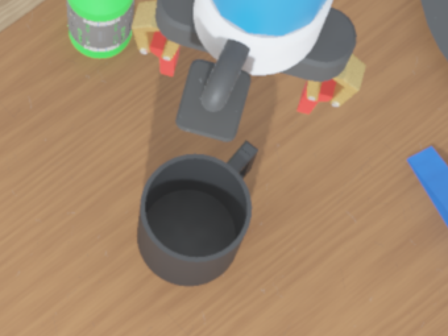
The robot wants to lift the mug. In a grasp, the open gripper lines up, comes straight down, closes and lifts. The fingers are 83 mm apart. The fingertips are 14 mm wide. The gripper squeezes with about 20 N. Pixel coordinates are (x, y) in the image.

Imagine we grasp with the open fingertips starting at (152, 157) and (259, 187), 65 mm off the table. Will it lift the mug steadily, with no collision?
Yes
